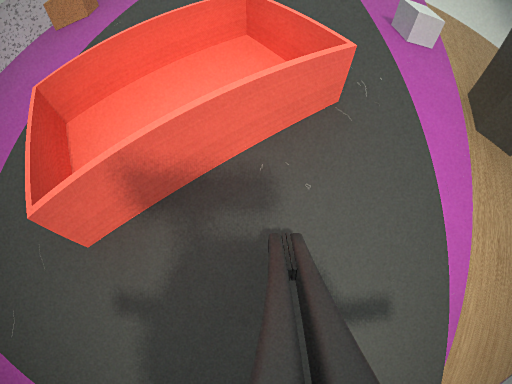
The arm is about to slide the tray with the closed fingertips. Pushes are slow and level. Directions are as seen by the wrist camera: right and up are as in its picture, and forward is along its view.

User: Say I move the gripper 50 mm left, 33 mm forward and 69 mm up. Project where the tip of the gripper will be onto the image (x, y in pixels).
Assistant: [194, 111]

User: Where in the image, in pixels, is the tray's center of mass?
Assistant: [176, 88]

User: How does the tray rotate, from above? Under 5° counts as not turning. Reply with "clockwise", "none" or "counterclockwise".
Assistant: none

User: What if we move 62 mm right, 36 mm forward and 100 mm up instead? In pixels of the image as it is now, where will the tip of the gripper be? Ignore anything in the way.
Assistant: [365, 76]

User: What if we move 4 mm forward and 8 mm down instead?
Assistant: [283, 253]

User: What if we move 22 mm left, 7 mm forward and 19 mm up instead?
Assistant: [236, 195]

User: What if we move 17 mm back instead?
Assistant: [291, 246]

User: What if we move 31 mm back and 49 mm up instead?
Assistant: [295, 104]
